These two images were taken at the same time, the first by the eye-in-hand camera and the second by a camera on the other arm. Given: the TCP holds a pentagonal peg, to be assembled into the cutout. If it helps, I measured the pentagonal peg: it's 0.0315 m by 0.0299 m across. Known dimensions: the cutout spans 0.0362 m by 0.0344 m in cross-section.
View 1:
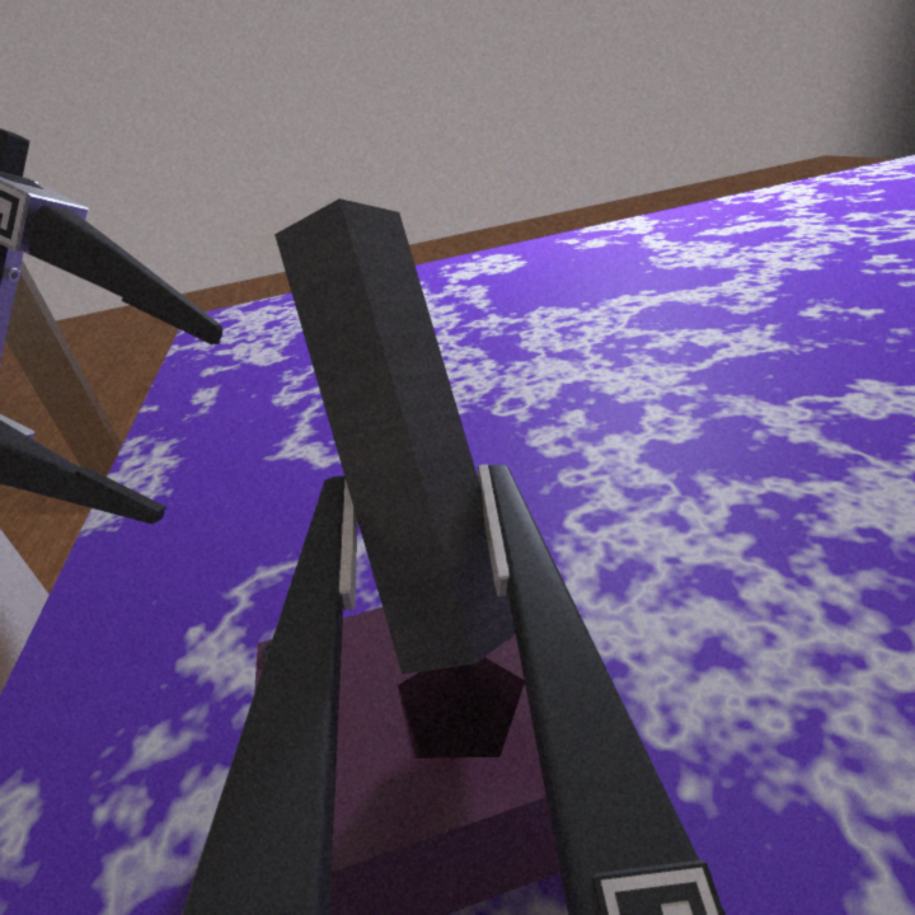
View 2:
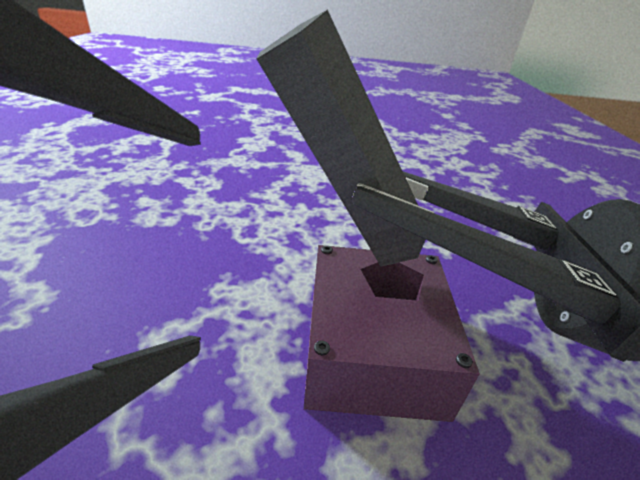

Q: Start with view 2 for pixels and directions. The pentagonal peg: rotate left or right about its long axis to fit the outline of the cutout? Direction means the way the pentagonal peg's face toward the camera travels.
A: Right
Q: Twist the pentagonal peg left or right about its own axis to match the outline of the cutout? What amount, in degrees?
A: 12 degrees right
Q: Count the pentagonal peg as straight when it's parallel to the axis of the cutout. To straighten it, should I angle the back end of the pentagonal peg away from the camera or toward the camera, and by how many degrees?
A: Away from the camera, 12 degrees
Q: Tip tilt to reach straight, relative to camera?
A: 12° toward the camera.
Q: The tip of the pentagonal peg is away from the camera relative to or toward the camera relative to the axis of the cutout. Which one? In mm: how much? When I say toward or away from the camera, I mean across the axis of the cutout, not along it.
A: 3 mm away
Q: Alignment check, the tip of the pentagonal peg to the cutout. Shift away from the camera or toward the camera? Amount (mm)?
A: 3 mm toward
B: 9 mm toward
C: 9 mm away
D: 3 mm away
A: A
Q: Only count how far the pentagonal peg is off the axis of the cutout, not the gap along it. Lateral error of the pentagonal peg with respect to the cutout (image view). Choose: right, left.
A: Left
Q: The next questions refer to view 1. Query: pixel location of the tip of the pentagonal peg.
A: (459, 646)
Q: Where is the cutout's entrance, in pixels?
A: (459, 701)
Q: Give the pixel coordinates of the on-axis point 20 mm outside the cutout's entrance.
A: (447, 653)
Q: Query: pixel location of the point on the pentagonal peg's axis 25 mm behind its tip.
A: (431, 550)
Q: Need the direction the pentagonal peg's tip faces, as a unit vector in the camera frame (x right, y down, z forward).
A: [0.28, 0.96, -0.02]
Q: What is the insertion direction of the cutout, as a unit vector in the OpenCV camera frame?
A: [0.15, 0.84, 0.53]
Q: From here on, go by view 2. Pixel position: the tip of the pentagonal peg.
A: (400, 244)
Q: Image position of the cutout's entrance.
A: (393, 278)
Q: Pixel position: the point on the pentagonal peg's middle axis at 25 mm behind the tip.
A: (381, 208)
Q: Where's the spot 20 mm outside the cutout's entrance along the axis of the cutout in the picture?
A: (401, 249)
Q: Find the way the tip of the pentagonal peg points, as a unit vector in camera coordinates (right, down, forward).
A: [0.49, 0.71, 0.51]
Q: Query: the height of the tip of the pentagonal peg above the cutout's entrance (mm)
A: 21
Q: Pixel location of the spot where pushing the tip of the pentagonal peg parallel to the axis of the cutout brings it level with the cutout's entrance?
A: (392, 275)
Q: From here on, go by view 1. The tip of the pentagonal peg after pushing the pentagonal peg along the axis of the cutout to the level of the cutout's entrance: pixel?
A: (470, 697)
